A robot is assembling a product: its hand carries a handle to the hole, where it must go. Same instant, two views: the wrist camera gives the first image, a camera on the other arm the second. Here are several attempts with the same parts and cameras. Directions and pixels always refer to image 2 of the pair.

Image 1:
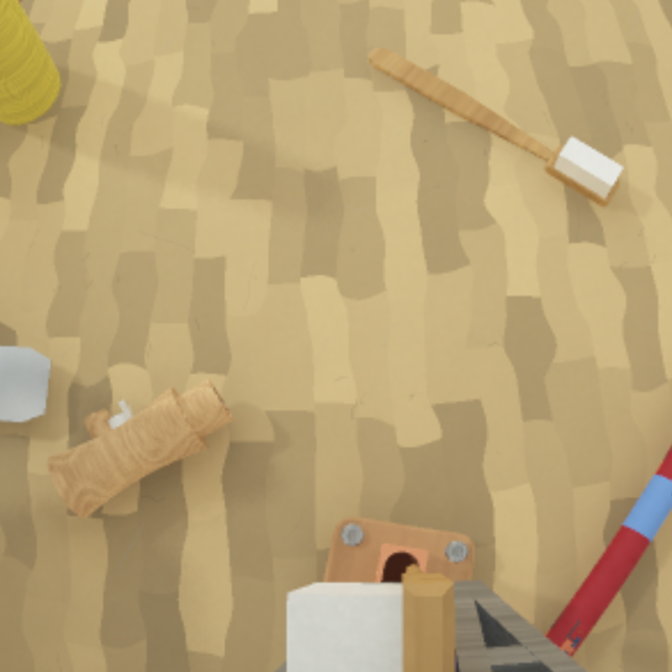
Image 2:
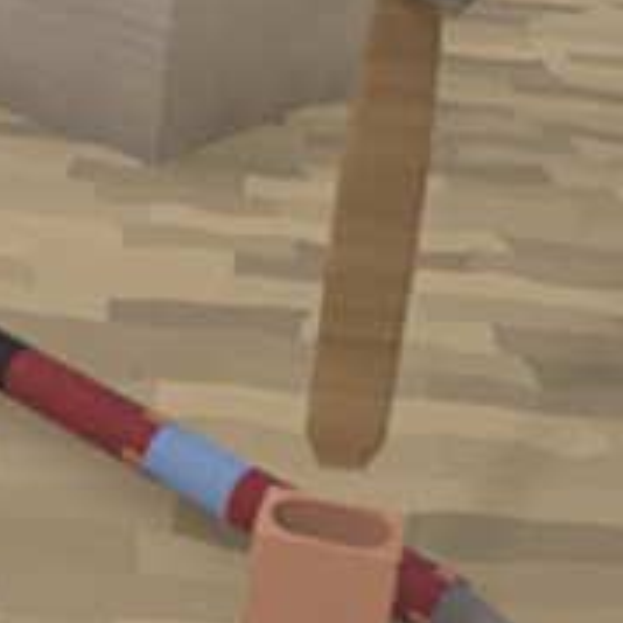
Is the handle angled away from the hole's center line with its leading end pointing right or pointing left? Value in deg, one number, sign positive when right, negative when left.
0
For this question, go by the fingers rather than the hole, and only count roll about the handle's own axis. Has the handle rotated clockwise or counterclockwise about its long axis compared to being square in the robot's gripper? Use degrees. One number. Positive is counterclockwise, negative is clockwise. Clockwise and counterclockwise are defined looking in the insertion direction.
0
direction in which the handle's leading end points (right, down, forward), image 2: [-0.08, 0.91, 0.41]

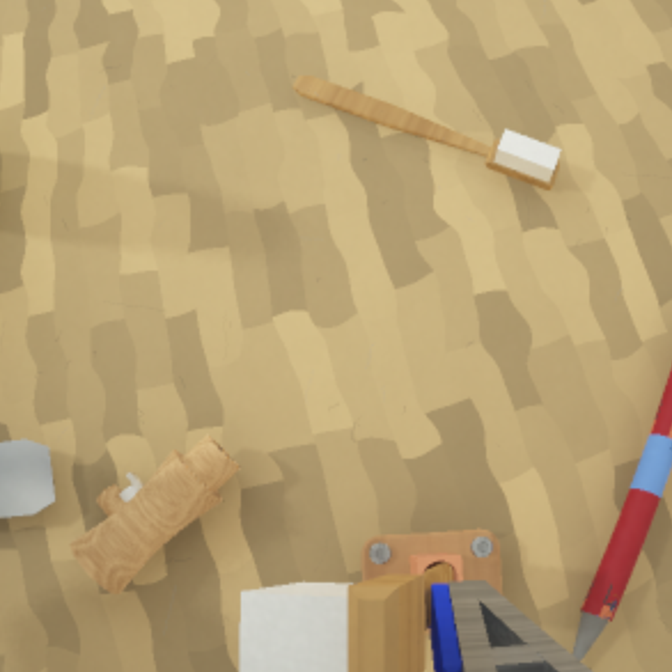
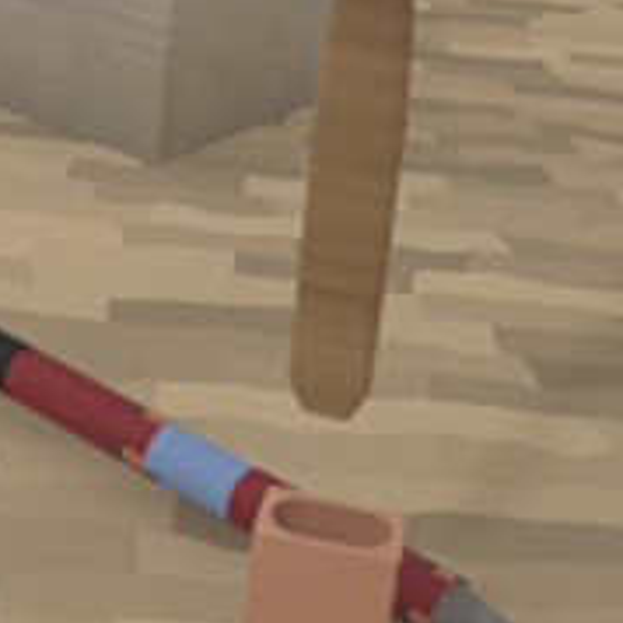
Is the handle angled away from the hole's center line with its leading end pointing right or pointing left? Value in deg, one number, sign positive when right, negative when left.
1
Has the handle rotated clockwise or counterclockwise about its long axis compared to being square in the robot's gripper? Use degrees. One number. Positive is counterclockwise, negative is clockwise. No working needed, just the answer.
0
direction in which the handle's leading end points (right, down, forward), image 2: [-0.05, 0.86, 0.50]
